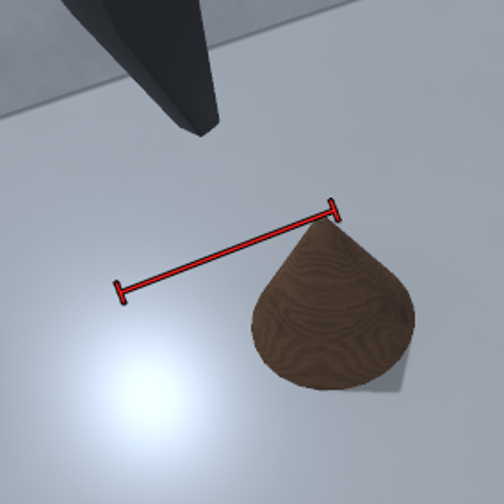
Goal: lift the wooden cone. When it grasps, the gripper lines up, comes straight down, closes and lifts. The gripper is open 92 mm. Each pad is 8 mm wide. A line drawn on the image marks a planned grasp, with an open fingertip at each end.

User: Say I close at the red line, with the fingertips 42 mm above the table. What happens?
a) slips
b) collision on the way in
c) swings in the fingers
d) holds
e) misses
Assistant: e
